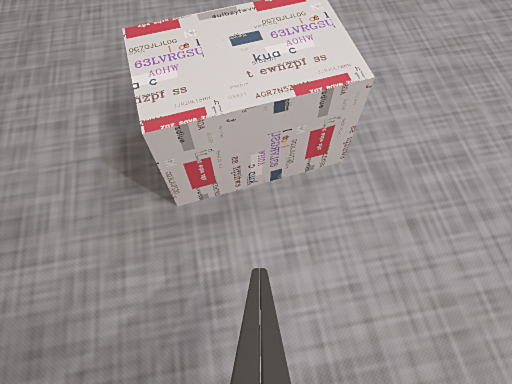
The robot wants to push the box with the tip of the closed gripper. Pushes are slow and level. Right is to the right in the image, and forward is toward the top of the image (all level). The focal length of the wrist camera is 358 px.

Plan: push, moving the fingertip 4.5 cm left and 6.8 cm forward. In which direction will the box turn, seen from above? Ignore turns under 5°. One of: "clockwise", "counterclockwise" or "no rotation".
clockwise

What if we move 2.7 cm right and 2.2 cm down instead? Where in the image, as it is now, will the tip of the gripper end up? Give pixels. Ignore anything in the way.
(327, 287)

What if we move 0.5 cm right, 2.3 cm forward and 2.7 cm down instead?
(271, 237)

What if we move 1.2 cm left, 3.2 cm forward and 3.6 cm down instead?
(234, 226)

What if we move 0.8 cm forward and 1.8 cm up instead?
(259, 232)
